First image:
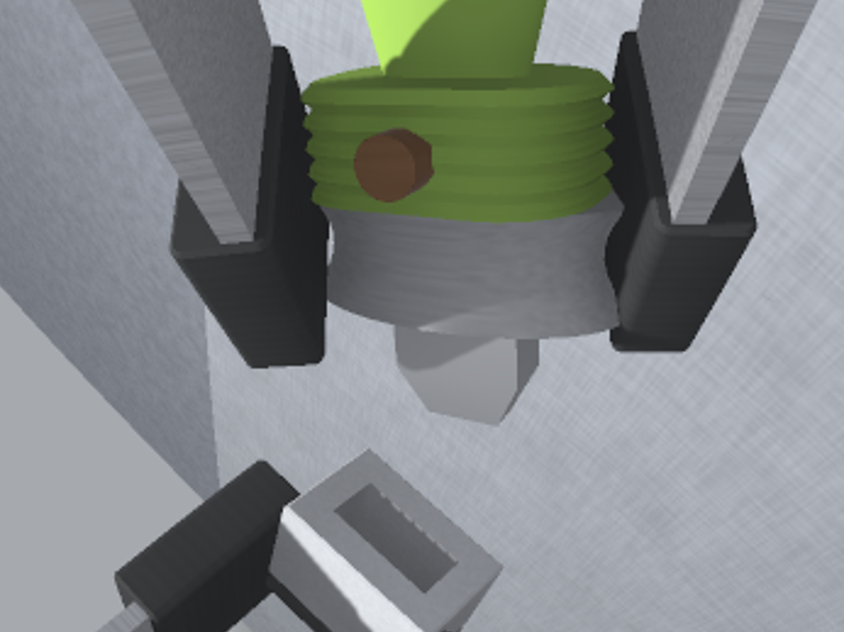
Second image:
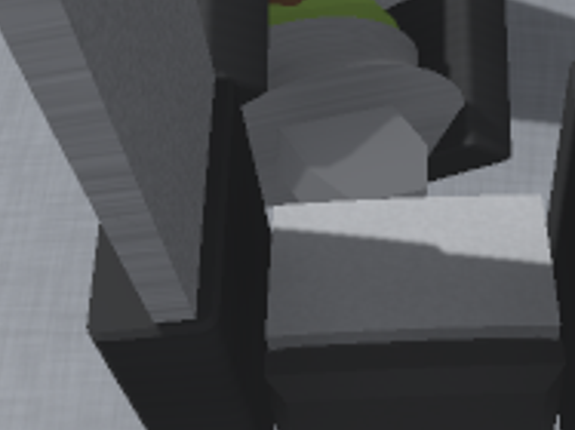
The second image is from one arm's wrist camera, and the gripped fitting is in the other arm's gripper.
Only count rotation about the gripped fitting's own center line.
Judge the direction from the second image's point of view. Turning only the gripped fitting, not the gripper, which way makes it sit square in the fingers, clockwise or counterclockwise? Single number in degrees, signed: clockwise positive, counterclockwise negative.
27
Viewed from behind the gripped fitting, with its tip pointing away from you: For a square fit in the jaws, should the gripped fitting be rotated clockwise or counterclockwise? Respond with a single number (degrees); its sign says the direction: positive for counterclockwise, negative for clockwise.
27
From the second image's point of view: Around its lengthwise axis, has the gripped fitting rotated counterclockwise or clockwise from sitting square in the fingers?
Counterclockwise
